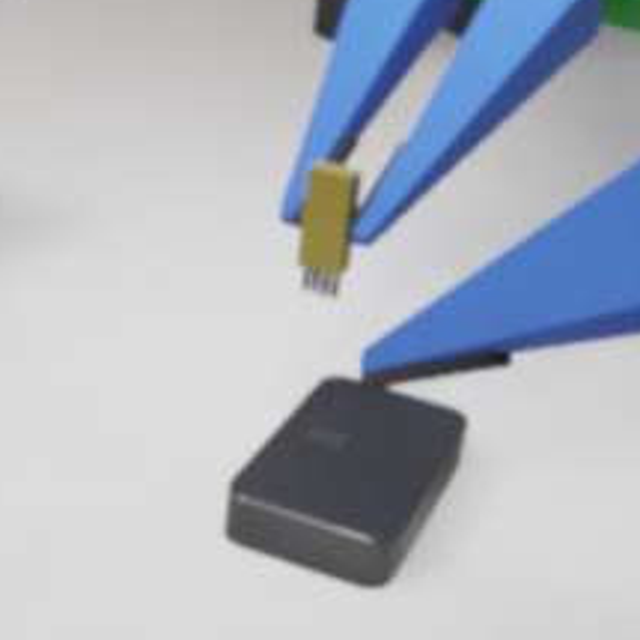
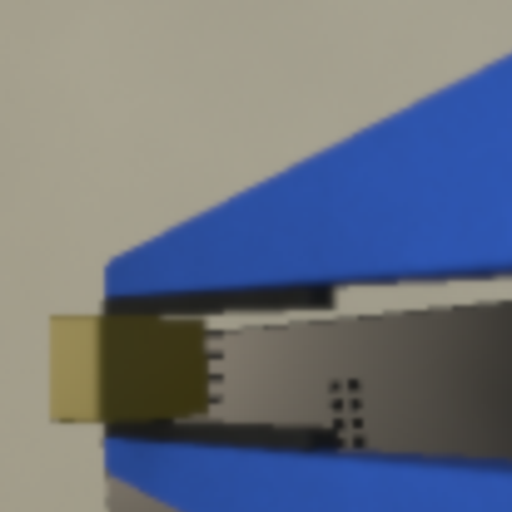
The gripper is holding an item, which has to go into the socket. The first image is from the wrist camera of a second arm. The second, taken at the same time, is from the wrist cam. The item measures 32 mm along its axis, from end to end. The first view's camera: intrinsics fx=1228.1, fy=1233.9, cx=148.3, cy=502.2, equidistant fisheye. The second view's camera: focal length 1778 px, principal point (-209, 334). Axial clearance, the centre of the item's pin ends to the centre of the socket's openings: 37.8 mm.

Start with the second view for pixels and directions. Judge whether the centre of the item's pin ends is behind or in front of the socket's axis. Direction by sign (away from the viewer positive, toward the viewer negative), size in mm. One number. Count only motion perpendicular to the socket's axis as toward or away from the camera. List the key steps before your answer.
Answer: The second view: tip at (210, 366), socket at (347, 414)
The first view: tip at (319, 294), socket at (326, 437)
Let g be the gap along the axis, d the offset away from the second view's camera, and s the offset downward in the second view
s ≈ -6.8 mm
In the second view it looks 14.6 mm out along the axis: 0.37 g + 0.93 d + 0.03 s = 14.6
In the first view it looks 33.5 mm out along the axis: 0.87 g - 0.47 d - 0.15 s = 33.5
Solving: g = 37.8 mm, d = 0.9 mm
Answer: 0.9
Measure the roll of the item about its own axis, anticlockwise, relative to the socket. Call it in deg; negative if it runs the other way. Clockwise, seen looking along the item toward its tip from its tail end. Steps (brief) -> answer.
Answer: Across its tip, its midline runs from (210, 330) to (211, 402)
Matched to the socket, that would run from (207, 331) to (214, 401)
So it's rolled about 5° clockwise
Answer: -5
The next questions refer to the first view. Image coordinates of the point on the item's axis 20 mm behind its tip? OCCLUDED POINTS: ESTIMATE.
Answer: (329, 216)
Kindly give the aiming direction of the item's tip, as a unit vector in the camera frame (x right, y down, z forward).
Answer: [-0.06, 0.83, 0.55]
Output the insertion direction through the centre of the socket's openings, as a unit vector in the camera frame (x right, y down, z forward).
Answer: [-0.06, 0.83, 0.55]
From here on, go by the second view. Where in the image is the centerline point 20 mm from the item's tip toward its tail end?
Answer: (128, 367)
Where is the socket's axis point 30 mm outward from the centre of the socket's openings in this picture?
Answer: (250, 421)
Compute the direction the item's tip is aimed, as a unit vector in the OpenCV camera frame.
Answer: [0.63, 0.01, 0.78]
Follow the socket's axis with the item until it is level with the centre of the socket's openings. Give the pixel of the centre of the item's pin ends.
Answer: (337, 364)
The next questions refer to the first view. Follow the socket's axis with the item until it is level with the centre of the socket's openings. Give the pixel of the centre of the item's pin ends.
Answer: (300, 431)
